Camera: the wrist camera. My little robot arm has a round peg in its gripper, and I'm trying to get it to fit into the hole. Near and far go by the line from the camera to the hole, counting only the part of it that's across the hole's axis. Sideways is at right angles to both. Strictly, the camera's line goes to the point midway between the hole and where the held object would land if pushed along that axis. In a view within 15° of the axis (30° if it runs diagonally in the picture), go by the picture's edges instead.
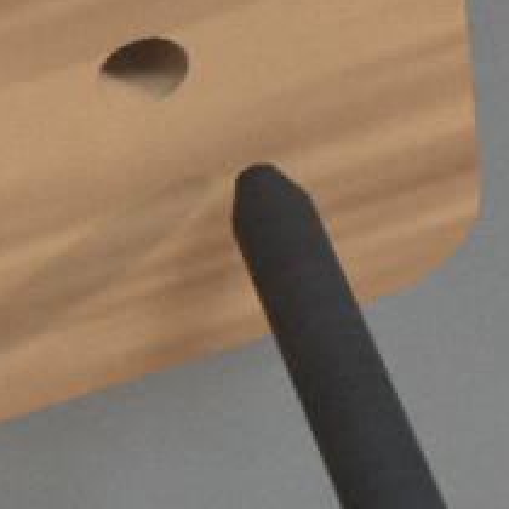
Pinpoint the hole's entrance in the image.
[142, 73]

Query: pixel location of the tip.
[256, 178]

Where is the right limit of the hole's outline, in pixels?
[187, 55]

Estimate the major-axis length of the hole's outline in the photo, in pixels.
95

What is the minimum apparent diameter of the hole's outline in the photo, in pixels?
65

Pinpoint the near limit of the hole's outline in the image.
[129, 42]

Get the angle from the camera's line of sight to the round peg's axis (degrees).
53

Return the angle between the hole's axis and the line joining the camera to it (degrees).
46

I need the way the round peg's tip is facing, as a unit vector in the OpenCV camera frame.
[-0.18, -0.76, 0.62]

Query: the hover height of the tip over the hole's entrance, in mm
2.5

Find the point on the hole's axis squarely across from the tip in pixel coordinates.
[153, 100]

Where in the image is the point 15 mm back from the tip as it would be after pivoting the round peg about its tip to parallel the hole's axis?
[327, 350]

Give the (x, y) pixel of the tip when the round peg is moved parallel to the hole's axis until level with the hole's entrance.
[245, 151]

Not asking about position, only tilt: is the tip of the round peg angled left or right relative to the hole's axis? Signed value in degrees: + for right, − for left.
0

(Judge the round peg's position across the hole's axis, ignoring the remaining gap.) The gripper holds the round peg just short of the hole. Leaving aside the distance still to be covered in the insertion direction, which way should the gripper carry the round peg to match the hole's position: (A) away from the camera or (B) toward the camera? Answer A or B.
B

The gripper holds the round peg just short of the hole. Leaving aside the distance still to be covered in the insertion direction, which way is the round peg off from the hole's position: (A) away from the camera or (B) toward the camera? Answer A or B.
A

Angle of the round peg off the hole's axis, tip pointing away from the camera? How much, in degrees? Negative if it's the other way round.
-2

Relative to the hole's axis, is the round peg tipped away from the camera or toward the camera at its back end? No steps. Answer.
away
